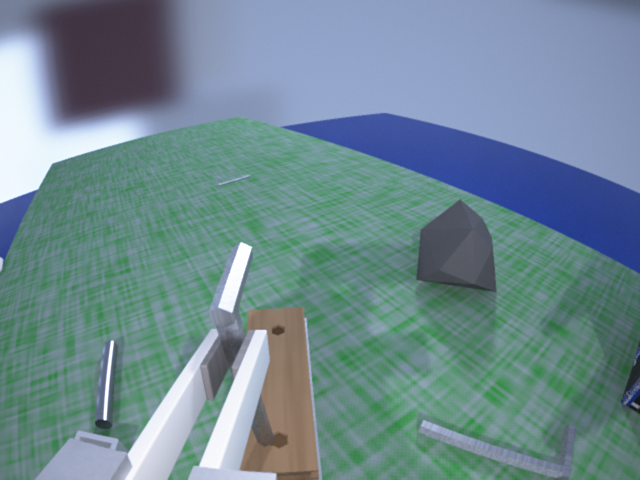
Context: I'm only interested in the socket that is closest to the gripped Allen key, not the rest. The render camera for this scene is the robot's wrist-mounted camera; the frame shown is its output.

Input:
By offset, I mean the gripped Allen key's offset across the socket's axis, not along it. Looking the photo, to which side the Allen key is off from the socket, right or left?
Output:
Left
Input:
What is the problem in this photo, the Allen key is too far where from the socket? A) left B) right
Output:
A
